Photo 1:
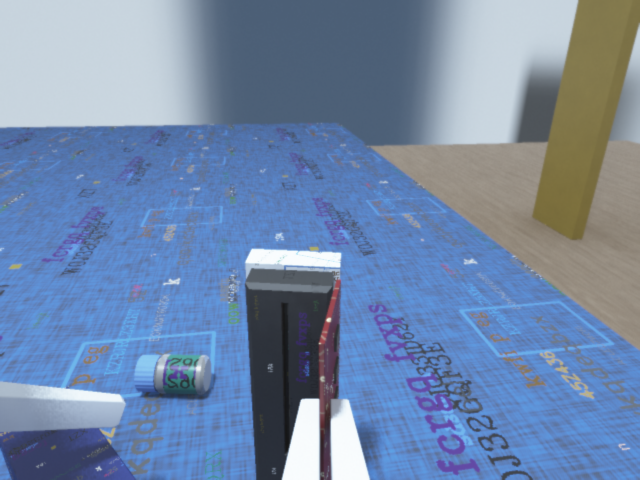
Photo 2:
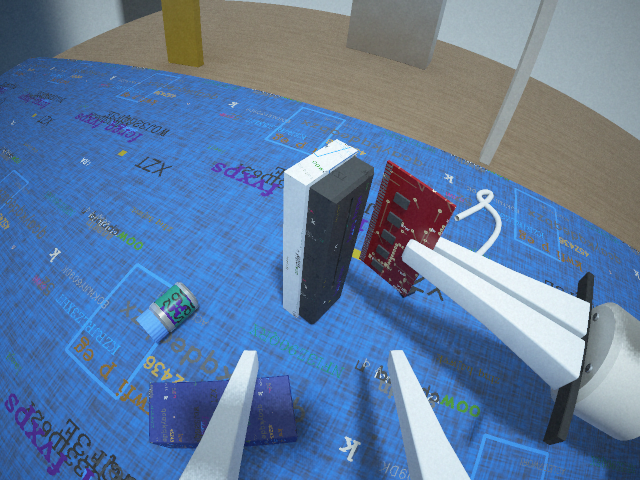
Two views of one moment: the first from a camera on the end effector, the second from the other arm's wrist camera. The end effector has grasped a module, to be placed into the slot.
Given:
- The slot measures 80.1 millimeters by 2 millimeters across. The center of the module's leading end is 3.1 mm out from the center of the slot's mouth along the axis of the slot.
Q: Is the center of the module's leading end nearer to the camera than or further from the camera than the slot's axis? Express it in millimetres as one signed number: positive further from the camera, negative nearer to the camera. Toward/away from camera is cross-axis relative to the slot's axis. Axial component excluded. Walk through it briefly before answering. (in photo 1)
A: Photo 1: leading end at (337, 366), slot at (286, 385)
Photo 2: leading end at (371, 216), slot at (341, 250)
Let g be the gap along the axis, d the offset away from photo 1's camera, and s the offset to the right in photo 1
s ≈ 19.9 mm
In photo 1 it looks -10.8 mm out along the axis: 0.67 g + 0.74 d - 0.06 s = -10.8
In photo 2 it looks 3.3 mm out along the axis: 0.96 g + 0.22 d + 0.19 s = 3.3
Solving: g = 3.1 mm, d = -15.8 mm
Answer: -15.8

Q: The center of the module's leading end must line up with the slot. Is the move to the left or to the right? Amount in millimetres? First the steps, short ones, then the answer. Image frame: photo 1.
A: Leading end at (337, 366), slot at (286, 385)
Gap along the axis ≈ 3.1 mm
Pushed straight in, it lands at (337, 361)
Its miss has a component of 47.9 px to the right
Scale that way ≈ 2.41 px/mm
Offset = 47.9 / 2.41 = 19.9 mm
Answer: 19.9 mm left

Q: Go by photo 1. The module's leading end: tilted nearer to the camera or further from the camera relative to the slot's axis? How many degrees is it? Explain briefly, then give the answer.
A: Leading end at (337, 366)
30 mm back along its center line: (326, 423)
If it were straight, that would be at (334, 423)
The difference has a component of 0.9 px further from the camera
At about 2.22 px/mm, that's 0.9 / 2.22 = 0.4 mm
Its rear end leans asin(0.4 / 30) = 1° that way, so its leading end points nearer to the camera
Answer: 1° nearer

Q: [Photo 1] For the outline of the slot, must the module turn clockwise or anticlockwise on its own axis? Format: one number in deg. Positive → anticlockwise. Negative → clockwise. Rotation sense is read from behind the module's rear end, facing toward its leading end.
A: -1

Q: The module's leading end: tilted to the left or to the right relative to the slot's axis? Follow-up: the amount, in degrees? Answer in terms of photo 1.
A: 5° right

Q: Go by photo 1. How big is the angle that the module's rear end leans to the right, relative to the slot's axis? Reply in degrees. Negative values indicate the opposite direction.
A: -5

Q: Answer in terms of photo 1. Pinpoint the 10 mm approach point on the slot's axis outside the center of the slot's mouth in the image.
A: (282, 402)

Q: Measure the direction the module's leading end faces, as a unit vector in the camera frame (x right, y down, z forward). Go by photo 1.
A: [0.16, -0.39, 0.90]

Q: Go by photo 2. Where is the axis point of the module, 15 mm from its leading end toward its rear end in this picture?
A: (392, 232)

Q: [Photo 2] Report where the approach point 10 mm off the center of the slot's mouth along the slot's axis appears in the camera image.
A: (355, 260)

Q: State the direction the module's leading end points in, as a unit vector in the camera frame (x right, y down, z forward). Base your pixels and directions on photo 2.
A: [-0.70, -0.59, 0.40]

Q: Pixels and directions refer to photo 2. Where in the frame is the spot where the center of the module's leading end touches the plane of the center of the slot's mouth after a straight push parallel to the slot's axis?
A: (367, 213)
